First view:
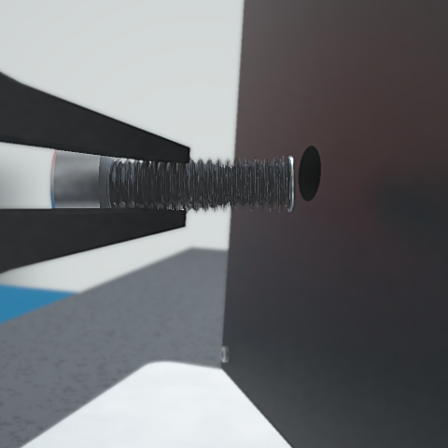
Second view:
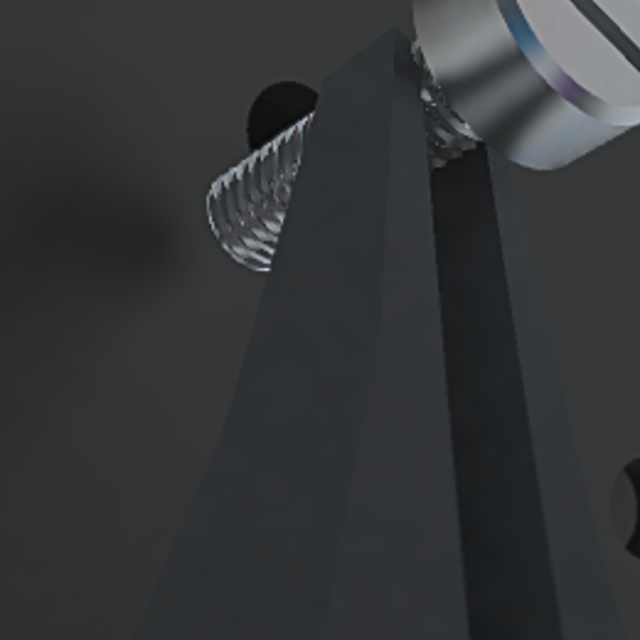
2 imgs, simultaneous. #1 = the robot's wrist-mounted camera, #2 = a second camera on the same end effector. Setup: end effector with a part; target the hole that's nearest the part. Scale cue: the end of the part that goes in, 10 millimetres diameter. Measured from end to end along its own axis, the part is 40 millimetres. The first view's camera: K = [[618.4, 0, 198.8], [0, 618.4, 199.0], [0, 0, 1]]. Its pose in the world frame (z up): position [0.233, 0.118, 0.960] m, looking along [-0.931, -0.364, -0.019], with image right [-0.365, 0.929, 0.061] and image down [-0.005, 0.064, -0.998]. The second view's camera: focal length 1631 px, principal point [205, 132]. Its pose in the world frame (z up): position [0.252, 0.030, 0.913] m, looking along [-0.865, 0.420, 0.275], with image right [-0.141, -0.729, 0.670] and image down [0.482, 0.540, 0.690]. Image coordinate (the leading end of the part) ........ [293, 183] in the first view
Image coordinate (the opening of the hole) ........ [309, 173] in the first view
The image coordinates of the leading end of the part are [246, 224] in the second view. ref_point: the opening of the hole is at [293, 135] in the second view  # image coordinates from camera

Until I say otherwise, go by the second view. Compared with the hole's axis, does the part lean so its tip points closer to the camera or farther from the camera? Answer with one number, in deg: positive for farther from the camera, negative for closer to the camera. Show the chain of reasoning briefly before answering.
If it were straight, the part would be seen about 34° from end-on
It's seen about 48° from end-on
Its back end leans 48 - 34 = 14° farther from the camera, so its tip points closer to the camera
Final answer: -14
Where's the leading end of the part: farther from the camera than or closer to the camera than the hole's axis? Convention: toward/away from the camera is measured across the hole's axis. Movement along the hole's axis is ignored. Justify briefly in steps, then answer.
The second view: tip at [246, 224], hole at [293, 135]
The first view: tip at [293, 183], hole at [309, 173]
Let g be the gap along the axis, d the offset away from the second view's camera, and s the offset downward in the second view
s ≈ 6.9 mm
In the second view it looks -6.4 mm out along the axis: 0.59 g + 0.81 d - 0.03 s = -6.4
In the first view it looks 2.5 mm out along the axis: 0.92 g + 0.34 d - 0.21 s = 2.5
Solving: g = 9.7 mm, d = -14.7 mm
Final answer: closer
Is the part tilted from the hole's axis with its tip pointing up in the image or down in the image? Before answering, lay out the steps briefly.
Tip at [246, 224]
30 mm back along its center line: [486, 68]
If it were straight, that would be at [462, 175]
The difference has a component of 96.9 px up in the image
At about 13.11 px/mm, that's 96.9 / 13.11 = 7.4 mm
Its back end leans asin(7.4 / 30) = 14° that way, so its tip points down in the image
Final answer: down
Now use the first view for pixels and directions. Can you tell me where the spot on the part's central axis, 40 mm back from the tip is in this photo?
[66, 187]
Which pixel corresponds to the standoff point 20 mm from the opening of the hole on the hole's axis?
[212, 166]
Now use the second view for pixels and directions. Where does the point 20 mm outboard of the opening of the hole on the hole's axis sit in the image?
[419, 98]
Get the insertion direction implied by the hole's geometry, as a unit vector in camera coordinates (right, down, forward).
[-0.52, 0.17, 0.84]
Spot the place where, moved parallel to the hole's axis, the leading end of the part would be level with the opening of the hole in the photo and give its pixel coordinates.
[191, 236]
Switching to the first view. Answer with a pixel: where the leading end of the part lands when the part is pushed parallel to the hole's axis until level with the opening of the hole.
[345, 187]
